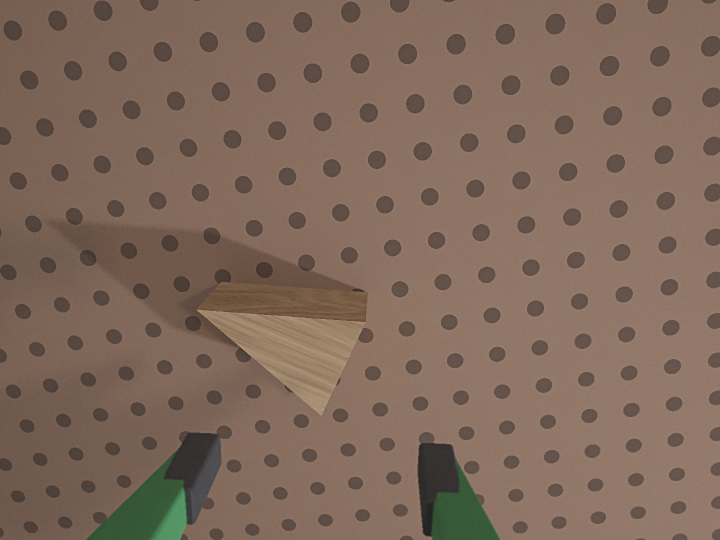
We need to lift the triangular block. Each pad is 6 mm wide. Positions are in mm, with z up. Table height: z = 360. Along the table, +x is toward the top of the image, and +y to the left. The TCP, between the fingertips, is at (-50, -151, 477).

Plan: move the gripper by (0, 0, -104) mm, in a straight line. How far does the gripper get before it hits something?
About 83 mm

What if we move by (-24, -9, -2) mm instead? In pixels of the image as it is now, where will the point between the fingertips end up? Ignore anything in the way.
(356, 531)

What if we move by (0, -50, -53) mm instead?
(493, 358)

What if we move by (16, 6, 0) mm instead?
(289, 392)
